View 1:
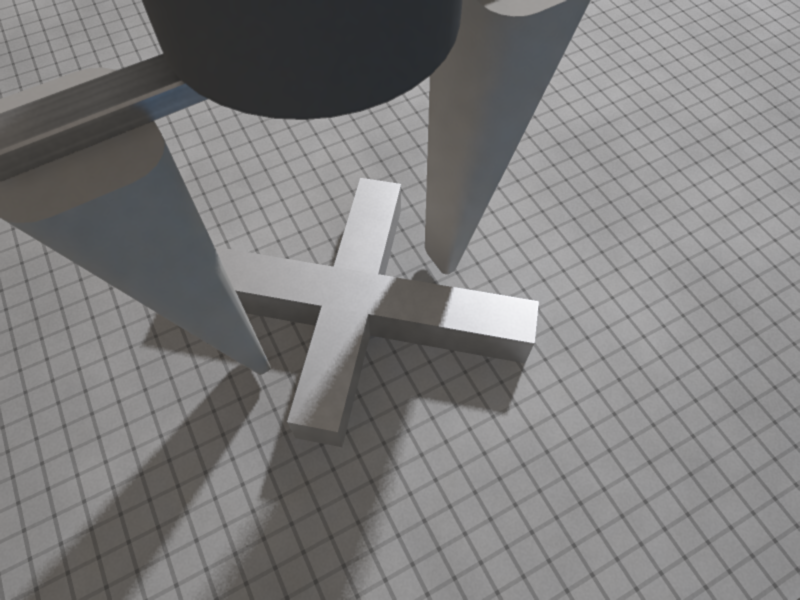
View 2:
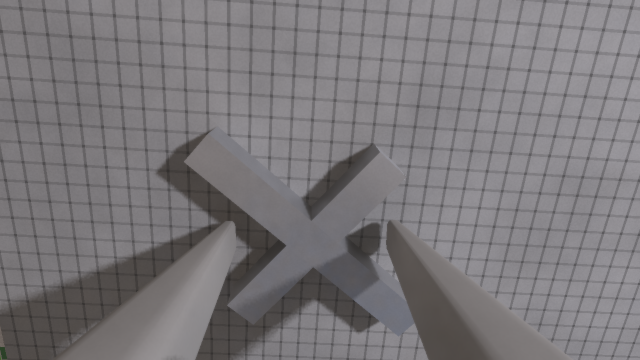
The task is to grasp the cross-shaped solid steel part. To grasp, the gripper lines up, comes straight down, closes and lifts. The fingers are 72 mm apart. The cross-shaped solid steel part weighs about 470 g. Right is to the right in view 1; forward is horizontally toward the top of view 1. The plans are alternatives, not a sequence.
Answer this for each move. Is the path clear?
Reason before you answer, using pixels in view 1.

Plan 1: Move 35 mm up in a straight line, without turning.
Path of the gripper's tip: (352, 306) to (344, 252)
Height above the table: 6 mm to 41 mm
Nothing is in the way.
Answer: Yes

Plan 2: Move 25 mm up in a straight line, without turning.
Path of the gripper's tip: (352, 306) to (347, 269)
Height above the table: 6 mm to 31 mm
Nothing is in the way.
Answer: Yes

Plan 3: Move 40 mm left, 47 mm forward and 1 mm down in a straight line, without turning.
Path of the gripper's tip: (352, 306) to (259, 206)
Height above the table: 6 mm to 5 mm
After 18 mm, a finger hits the cross-shaped solid steel part at (395, 202).
Answer: No

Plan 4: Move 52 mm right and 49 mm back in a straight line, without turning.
Path of the gripper's tip: (352, 306) to (504, 438)
Height above the table: 6 mm to 6 mm
After 16 mm, a finger hits the cross-shaped solid steel part at (297, 390).
Answer: No

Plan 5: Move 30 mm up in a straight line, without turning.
Path of the gripper's tip: (352, 306) to (346, 262)
Height above the table: 6 mm to 35 mm
Nothing is in the way.
Answer: Yes
